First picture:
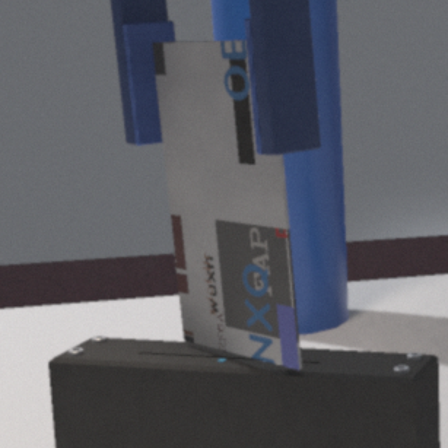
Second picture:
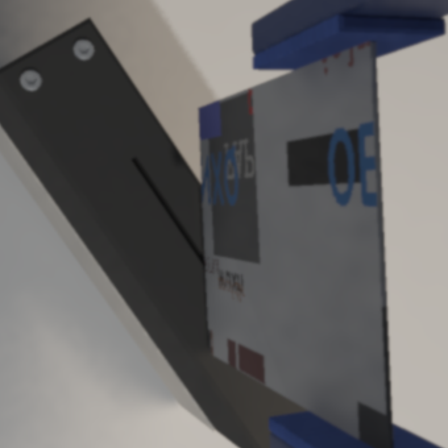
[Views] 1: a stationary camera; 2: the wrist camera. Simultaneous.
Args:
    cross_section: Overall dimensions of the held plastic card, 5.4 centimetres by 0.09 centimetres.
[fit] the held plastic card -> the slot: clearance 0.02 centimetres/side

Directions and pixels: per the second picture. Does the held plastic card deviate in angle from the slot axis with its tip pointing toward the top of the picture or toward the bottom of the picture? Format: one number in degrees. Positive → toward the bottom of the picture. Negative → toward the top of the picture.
-2
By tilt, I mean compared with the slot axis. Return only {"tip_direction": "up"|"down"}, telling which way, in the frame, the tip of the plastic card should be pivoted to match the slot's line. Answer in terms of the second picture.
{"tip_direction": "down"}
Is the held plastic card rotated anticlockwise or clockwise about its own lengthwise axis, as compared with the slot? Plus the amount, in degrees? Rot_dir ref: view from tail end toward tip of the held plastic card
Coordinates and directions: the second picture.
31° clockwise
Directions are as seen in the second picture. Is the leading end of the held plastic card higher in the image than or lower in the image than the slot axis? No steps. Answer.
higher
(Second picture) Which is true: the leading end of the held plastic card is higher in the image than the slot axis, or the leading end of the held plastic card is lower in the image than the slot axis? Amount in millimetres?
6.6 mm higher
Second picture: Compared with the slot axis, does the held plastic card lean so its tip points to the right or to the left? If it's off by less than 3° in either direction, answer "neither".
neither
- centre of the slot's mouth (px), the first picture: [227, 357]
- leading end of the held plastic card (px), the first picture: [239, 354]
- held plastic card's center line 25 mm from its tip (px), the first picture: [231, 266]
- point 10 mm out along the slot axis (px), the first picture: [225, 323]
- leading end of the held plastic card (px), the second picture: [205, 230]
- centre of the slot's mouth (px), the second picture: [203, 260]
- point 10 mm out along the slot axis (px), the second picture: [214, 261]
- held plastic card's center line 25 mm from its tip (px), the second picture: [239, 234]
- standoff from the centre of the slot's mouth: 2.3 mm
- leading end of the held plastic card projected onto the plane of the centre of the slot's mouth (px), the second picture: [202, 230]
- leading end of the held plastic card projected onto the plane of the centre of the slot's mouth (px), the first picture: [240, 362]
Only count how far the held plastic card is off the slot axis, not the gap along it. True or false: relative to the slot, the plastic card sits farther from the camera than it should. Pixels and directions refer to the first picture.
False
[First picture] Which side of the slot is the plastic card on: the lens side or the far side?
the lens side
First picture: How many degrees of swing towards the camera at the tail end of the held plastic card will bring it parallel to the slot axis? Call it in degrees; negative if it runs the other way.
1
